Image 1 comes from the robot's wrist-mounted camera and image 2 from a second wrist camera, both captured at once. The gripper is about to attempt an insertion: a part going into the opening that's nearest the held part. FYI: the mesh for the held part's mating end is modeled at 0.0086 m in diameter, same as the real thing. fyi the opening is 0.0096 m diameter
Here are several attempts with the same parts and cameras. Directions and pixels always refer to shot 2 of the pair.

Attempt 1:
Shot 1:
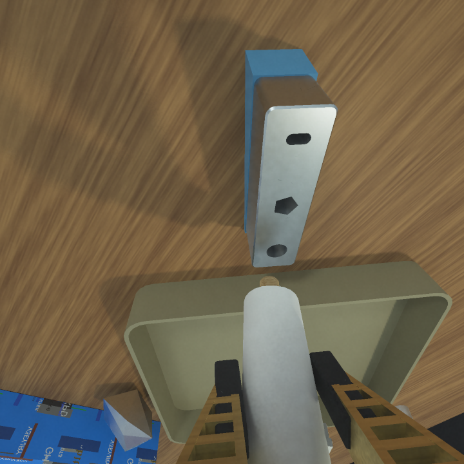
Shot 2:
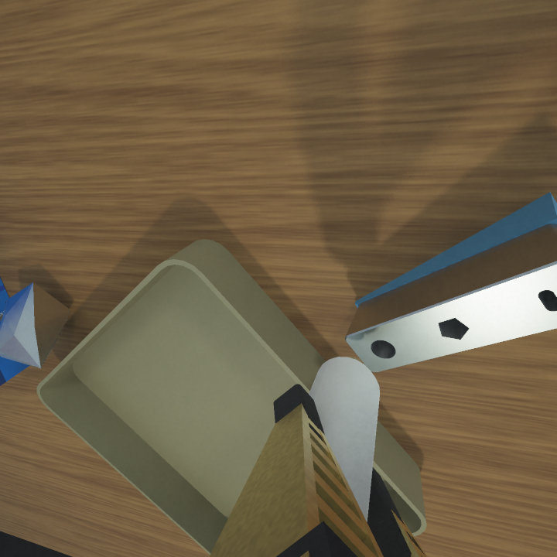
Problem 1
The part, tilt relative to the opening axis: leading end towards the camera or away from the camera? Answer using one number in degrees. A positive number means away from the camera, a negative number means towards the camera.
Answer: +15.5

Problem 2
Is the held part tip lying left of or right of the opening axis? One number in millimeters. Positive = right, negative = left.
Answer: -8.9

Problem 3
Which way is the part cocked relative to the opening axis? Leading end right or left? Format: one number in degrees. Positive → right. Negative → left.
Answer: -3.8

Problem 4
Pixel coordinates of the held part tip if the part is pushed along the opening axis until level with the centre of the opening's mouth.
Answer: [359, 345]

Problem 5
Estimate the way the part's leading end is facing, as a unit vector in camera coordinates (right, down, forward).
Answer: [0.34, -0.30, 0.89]

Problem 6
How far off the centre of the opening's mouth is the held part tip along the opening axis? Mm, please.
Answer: 11.6 mm

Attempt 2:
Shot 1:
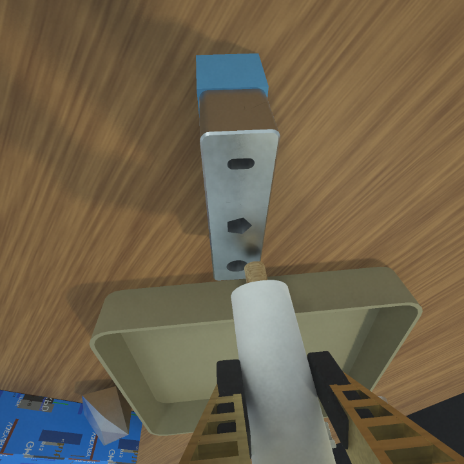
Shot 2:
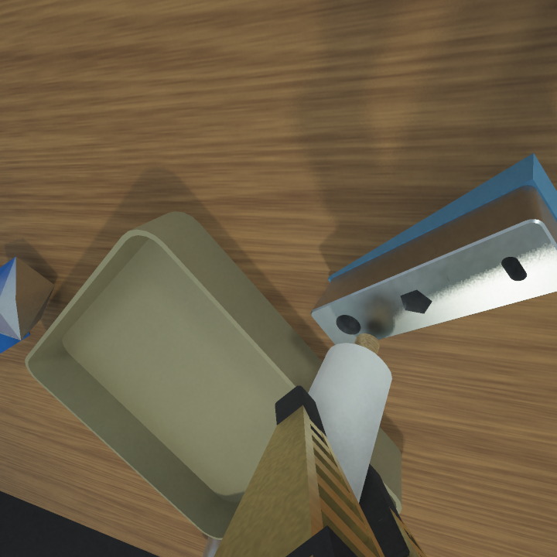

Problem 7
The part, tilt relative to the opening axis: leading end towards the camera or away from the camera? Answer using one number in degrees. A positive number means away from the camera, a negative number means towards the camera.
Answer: -1.4

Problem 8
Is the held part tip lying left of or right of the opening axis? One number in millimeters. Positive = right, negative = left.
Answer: +8.8

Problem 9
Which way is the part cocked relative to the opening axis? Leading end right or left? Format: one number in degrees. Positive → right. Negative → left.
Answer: -1.5

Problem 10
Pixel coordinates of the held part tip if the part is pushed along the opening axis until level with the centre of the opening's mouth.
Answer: [370, 334]

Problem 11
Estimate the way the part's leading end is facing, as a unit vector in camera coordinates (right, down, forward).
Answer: [0.45, -0.57, 0.69]

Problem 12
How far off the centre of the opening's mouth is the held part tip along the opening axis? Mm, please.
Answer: 4.2 mm

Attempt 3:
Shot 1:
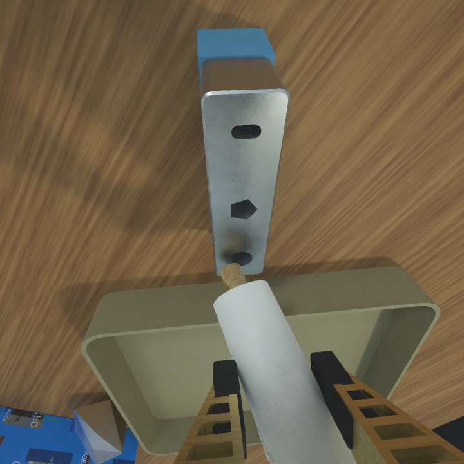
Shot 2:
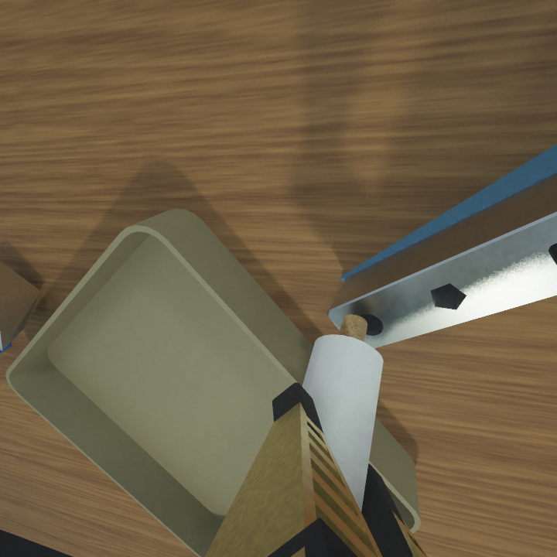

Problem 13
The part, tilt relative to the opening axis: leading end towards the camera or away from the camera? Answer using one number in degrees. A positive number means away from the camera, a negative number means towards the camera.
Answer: -16.3

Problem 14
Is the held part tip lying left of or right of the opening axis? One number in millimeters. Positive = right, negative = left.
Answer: -4.9

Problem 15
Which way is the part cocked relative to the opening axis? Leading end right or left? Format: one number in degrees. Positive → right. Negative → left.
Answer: -8.5

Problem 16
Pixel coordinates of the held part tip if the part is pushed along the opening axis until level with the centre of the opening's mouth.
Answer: [357, 315]

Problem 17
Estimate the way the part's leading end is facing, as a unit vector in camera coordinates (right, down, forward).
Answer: [0.31, -0.76, 0.56]

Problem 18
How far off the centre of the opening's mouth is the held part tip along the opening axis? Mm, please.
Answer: 3.2 mm
